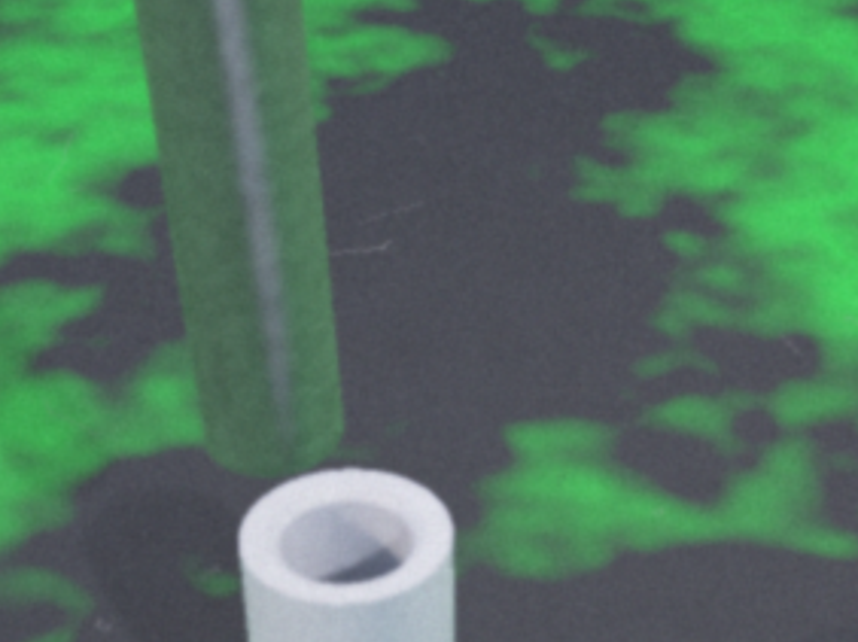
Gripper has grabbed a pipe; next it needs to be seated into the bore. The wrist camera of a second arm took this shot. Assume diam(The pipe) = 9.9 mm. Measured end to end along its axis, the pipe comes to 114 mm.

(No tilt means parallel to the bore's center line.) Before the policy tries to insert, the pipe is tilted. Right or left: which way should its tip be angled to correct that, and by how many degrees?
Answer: Left, 1.7 degrees
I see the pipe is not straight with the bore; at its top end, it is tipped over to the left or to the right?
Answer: It is tipped to the left.
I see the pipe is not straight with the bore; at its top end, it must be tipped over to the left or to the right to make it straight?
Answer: It must be tipped to the right.
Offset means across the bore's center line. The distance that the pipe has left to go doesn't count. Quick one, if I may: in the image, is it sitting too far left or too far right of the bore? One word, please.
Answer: left
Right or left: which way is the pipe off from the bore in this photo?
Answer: It's off to the left.
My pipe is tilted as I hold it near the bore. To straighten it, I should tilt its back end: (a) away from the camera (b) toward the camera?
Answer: a
